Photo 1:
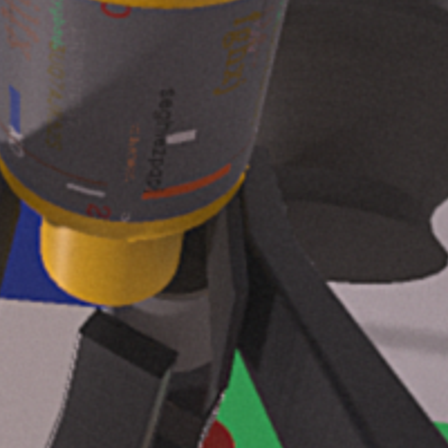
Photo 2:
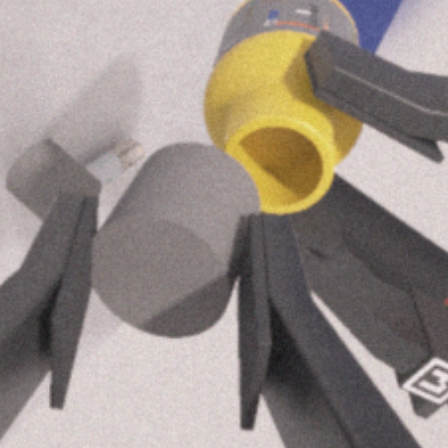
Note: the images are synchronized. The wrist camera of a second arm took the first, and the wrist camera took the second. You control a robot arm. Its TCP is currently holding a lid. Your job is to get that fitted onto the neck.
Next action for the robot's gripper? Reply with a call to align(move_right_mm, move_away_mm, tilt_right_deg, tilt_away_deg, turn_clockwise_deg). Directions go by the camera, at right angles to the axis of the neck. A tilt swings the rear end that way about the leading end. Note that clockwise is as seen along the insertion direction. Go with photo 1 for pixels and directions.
align(-12.9, -13.5, -4, -6, 0)
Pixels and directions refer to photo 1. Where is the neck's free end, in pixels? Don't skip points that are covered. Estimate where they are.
(110, 249)
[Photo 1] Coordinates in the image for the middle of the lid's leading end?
(174, 237)
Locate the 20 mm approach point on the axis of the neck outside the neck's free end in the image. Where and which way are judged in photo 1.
(103, 309)
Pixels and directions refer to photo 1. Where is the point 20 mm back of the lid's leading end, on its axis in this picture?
(171, 286)
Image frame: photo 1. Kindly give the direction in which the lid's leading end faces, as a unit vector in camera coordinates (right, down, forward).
[-0.01, -0.72, -0.70]
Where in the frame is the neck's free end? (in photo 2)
(276, 167)
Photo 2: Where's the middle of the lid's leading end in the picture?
(197, 198)
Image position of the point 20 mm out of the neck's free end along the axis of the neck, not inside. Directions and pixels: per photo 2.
(271, 212)
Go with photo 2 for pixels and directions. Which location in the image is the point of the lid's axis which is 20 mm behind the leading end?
(172, 247)
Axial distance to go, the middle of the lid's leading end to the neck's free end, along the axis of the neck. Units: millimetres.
9.1 mm
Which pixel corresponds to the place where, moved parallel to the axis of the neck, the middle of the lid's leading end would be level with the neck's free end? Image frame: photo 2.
(202, 179)
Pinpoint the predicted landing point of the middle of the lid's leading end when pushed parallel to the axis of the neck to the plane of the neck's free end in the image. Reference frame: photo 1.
(179, 208)
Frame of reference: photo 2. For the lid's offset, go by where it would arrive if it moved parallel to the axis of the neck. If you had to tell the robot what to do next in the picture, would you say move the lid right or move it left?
I'd say move it right.
